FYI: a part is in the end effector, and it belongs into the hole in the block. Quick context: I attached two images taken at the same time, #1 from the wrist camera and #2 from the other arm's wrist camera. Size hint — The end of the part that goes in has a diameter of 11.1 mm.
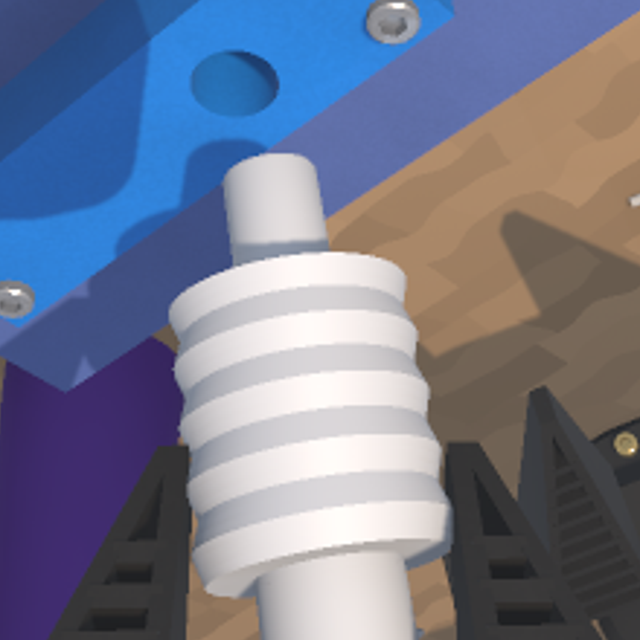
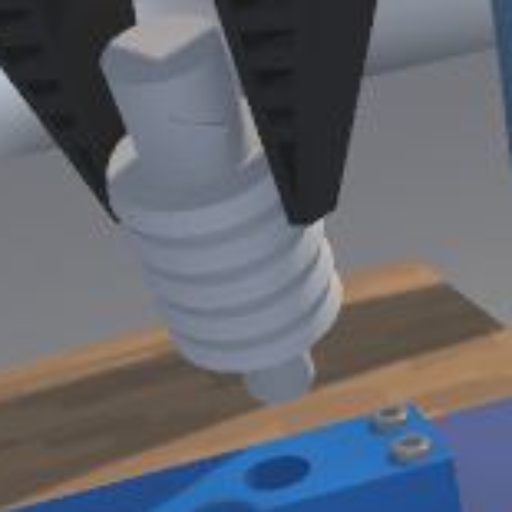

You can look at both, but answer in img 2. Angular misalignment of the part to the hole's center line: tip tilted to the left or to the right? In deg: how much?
5 degrees right

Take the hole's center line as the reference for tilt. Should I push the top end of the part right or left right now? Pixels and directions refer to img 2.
Right

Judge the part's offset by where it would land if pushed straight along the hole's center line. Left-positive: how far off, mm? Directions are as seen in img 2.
-4.3 mm

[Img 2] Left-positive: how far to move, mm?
4.3 mm

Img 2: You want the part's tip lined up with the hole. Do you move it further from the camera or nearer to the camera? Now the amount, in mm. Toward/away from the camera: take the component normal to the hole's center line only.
2.2 mm further

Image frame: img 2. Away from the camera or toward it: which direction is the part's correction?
Away from the camera.

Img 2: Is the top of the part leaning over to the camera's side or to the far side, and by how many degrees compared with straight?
To the camera's side, 20 degrees.

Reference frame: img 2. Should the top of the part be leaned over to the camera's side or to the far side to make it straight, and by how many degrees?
To the far side, 20 degrees.
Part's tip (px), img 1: [269, 173]
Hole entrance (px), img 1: [234, 84]
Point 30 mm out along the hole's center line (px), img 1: [225, 264]
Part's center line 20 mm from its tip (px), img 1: [294, 339]
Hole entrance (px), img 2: [276, 473]
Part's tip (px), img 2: [281, 380]
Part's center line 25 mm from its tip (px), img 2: [237, 258]
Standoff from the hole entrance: 17.1 mm
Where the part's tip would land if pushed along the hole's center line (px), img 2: [303, 473]
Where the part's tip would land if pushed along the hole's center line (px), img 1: [270, 78]
